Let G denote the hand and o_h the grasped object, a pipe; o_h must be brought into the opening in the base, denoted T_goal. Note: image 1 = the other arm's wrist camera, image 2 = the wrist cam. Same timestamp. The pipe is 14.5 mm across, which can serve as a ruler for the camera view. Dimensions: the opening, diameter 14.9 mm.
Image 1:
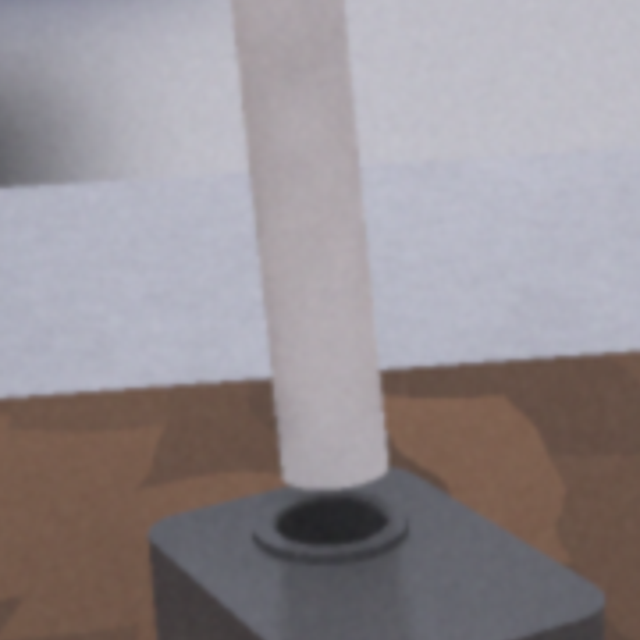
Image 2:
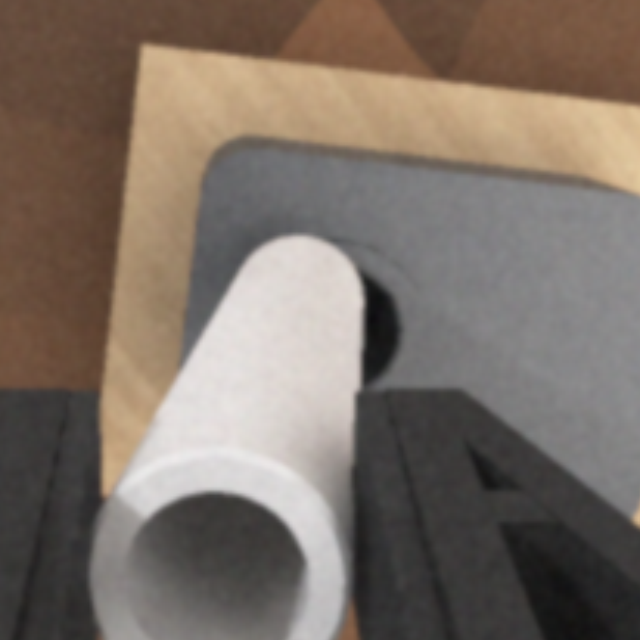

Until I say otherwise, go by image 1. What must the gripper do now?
Tilt the pipe's tail end 3° to the right and 5° nearer to the camera, pivoting on its tip. Shift the pipe 1.0 mm to the left and 6.2 mm nearer to the camera. Then push it straight in.
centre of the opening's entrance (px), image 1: (330, 521)
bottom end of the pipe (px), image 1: (335, 471)
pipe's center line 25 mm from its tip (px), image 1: (317, 294)
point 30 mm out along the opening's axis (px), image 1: (320, 308)
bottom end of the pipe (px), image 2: (298, 300)
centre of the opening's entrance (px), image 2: (334, 332)
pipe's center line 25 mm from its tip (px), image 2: (286, 339)
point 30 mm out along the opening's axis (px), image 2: (357, 384)
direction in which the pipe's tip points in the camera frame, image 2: [0.10, -0.18, 0.98]
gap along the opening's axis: 4.6 mm
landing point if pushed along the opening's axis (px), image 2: (295, 294)
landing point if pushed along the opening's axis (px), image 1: (336, 502)
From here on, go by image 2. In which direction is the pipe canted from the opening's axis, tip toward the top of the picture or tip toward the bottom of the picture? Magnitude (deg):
0°
